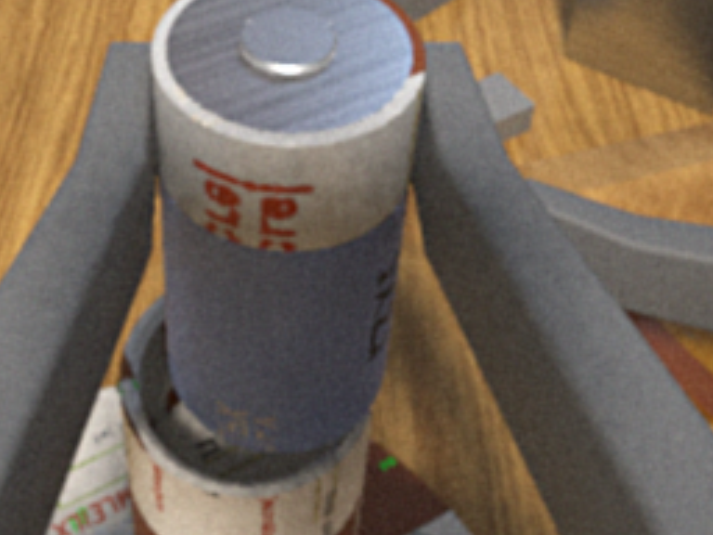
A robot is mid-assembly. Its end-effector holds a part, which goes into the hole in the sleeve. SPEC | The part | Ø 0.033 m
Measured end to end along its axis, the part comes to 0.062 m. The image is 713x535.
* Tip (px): (276, 351)
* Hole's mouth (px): (246, 370)
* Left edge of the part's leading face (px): (168, 346)
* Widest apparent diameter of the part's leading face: 216 px
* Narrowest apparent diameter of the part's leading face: 190 px
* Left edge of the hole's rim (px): (138, 366)
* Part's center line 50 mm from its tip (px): (285, 111)
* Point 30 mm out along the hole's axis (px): (248, 242)
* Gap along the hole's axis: 4.9 mm
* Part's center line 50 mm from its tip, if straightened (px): (285, 111)
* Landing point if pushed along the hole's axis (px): (275, 370)
